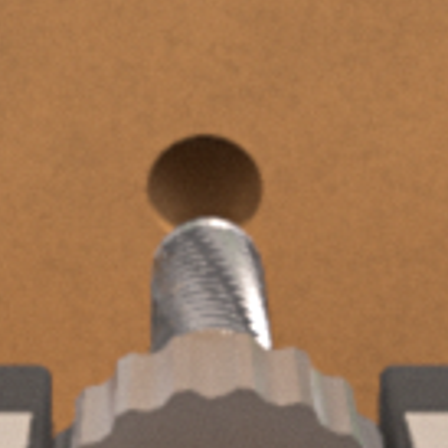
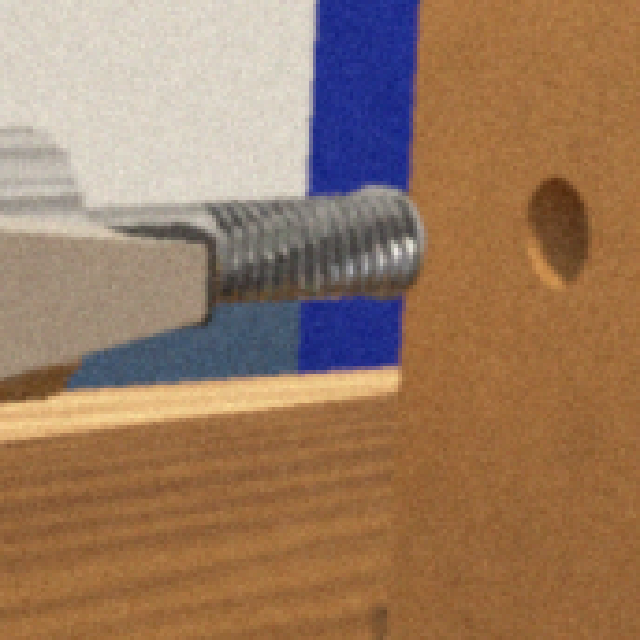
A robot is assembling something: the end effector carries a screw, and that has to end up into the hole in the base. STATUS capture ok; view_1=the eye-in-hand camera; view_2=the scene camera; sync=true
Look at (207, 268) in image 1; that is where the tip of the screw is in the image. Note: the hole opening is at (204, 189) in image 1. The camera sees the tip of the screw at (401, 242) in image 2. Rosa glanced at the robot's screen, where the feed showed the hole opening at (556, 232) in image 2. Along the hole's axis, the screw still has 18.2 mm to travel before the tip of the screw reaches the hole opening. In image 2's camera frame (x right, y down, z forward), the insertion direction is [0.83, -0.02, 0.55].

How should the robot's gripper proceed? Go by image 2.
It's lined up and straight, so guide it straight in.
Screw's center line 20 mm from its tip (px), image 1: (212, 373)
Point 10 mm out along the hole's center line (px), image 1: (206, 230)
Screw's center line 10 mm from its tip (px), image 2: (310, 248)
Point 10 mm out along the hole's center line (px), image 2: (473, 236)
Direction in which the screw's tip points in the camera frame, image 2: [0.83, -0.02, 0.55]
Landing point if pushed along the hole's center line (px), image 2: (556, 234)
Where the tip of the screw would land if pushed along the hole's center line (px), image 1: (204, 191)
